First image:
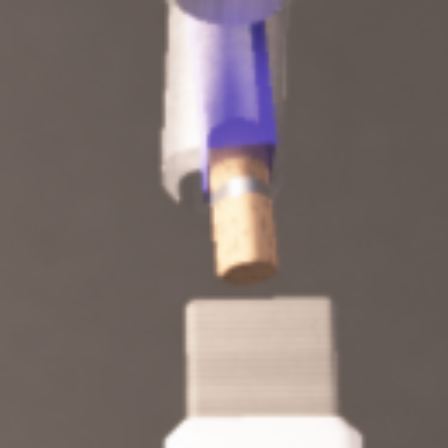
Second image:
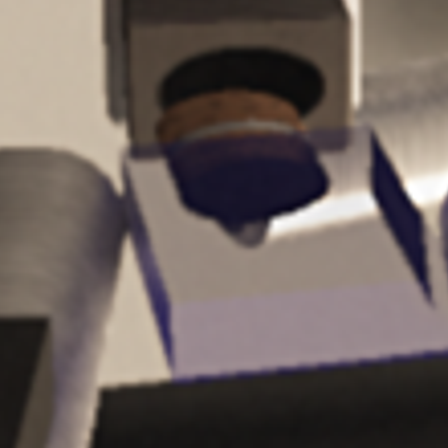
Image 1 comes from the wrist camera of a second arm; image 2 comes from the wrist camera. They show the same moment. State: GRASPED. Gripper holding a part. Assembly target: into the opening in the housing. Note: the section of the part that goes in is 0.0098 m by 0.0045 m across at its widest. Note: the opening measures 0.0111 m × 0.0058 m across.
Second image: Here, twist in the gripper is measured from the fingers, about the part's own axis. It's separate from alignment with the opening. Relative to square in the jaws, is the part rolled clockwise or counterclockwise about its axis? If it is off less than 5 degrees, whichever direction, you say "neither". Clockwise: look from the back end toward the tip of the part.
neither

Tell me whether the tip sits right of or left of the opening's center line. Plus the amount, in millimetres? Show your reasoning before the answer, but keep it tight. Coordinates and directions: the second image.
Tip at [224, 121], opening at [240, 89]
Gap along the axis ≈ 4.9 mm
Pushed straight in, it lands at [220, 97]
Its miss has a component of 21.4 px left
Scale that way ≈ 14.42 px/mm
Offset = 21.4 / 14.42 = 1.5 mm
So: 1.5 mm left

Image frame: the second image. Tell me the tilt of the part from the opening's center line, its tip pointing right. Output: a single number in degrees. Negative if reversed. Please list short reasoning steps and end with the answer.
Tip at [224, 121]
20 mm back along its center line: [286, 260]
If it were straight, that would be at [246, 240]
The difference has a component of 35.4 px right
At about 17.13 px/mm, that's 35.4 / 17.13 = 2.1 mm
Its back end leans asin(2.1 / 20) = 6° that way, so its tip points left
So: -6

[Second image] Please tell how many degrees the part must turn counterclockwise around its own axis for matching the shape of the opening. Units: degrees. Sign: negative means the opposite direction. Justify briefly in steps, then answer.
Across its tip, its midline runs from [158, 127] to [290, 115]
Matched to the opening, that would run from [158, 127] to [290, 115]
So it's rolled about 0°
So: 0
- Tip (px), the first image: [248, 273]
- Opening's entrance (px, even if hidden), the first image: [257, 329]
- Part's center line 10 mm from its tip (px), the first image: [236, 145]
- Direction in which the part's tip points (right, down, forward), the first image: [0.09, 0.99, -0.09]
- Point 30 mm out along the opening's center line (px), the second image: [278, 267]
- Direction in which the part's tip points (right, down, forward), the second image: [-0.16, -0.41, 0.90]
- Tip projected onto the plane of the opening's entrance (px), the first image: [250, 335]

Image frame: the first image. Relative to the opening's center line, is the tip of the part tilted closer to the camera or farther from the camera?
Farther
